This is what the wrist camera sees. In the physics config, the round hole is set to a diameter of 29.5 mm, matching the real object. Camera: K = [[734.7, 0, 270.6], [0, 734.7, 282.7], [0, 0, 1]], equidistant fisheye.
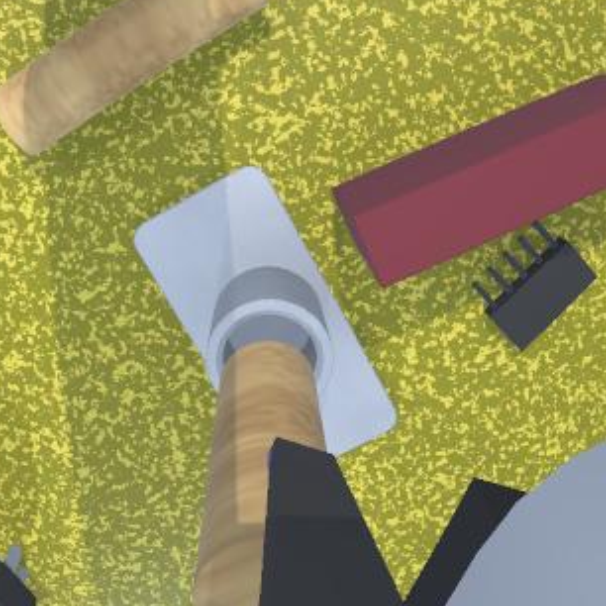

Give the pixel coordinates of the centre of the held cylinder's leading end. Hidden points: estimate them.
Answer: (267, 385)
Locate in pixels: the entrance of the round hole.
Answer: (269, 361)
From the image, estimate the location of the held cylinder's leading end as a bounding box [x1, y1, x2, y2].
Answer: [220, 341, 314, 427]
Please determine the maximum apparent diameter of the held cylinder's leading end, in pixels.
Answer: 95
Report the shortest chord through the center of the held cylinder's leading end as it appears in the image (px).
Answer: 86
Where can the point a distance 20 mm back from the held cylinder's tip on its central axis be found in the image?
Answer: (267, 416)
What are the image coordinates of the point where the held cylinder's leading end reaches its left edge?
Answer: (219, 386)
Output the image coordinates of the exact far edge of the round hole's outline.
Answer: (271, 404)
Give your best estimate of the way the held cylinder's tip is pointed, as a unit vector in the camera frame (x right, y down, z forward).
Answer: [-0.01, -0.27, 0.96]
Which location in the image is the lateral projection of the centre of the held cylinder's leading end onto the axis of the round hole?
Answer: (270, 386)
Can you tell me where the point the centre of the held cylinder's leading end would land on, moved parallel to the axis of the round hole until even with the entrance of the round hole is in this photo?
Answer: (266, 360)
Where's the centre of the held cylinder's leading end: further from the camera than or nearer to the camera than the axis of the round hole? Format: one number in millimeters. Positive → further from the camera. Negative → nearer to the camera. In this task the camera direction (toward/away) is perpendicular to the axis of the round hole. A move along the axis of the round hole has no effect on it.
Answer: -0.4
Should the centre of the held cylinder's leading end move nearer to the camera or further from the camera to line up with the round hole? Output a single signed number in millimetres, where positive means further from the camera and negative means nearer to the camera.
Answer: 0.4
